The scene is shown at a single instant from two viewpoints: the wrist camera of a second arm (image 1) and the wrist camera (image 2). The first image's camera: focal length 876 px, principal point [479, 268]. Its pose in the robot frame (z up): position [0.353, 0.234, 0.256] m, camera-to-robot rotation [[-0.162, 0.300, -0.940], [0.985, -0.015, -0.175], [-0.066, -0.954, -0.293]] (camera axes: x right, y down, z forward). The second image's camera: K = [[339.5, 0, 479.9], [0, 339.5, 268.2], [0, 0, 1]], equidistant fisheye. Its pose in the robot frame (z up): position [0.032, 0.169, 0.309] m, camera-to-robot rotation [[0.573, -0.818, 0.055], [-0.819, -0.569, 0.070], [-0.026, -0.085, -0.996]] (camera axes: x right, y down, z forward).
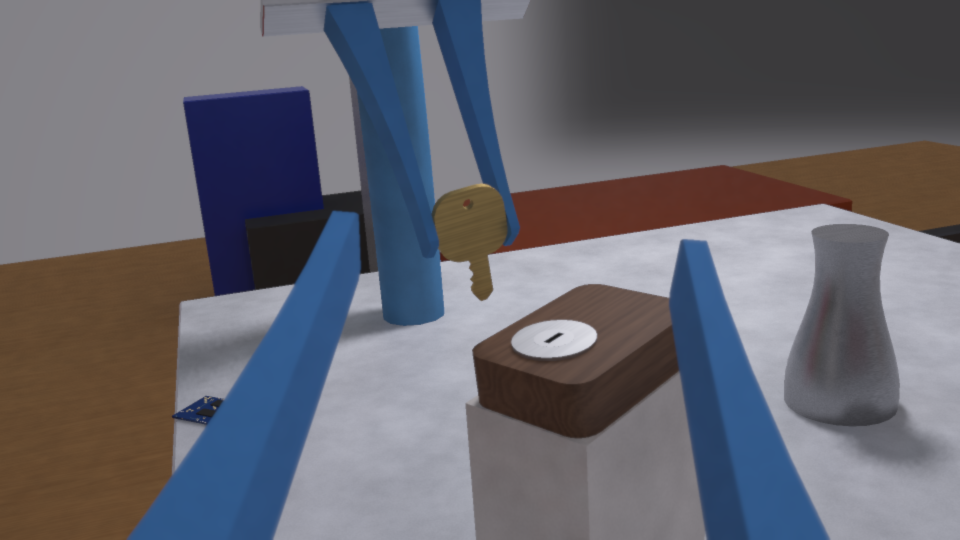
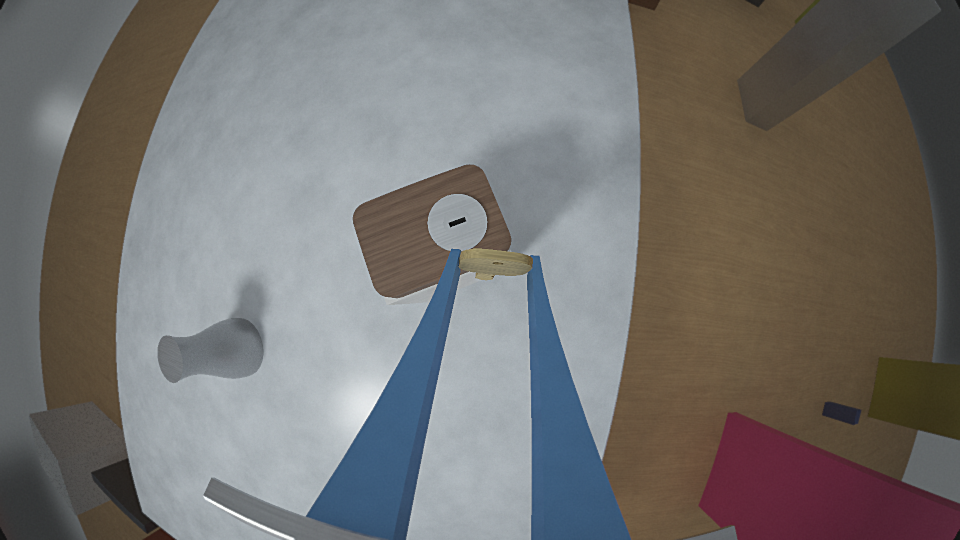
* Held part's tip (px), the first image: [483, 299]
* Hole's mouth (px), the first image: [553, 337]
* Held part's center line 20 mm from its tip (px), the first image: [475, 252]
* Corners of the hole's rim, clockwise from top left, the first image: [543, 342], [558, 332], [564, 333], [549, 343]
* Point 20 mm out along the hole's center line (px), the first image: [548, 287]
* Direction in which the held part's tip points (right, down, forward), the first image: [0.15, 0.88, 0.44]
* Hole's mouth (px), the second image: [457, 222]
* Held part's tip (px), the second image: [483, 277]
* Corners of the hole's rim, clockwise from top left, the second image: [448, 222], [464, 216], [466, 221], [450, 227]
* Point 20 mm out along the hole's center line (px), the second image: [456, 211]
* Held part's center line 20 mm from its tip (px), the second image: [490, 269]
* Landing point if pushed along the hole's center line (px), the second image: [482, 279]
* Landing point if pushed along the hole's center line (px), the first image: [486, 322]
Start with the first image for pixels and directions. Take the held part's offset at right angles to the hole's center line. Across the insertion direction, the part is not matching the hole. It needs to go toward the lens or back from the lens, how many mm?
Toward the lens, 21.2 mm.
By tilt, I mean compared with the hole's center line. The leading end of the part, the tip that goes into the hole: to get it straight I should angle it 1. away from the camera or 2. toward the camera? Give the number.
2
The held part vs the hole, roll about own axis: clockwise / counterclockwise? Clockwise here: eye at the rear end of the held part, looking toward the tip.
Clockwise
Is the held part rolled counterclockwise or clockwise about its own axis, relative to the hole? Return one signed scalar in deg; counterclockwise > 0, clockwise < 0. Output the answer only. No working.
-27
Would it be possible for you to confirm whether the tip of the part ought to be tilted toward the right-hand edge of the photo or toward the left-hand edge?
It ought to be tilted toward the left-hand edge.
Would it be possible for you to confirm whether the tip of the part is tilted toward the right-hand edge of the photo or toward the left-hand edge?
It is tilted toward the right-hand edge.
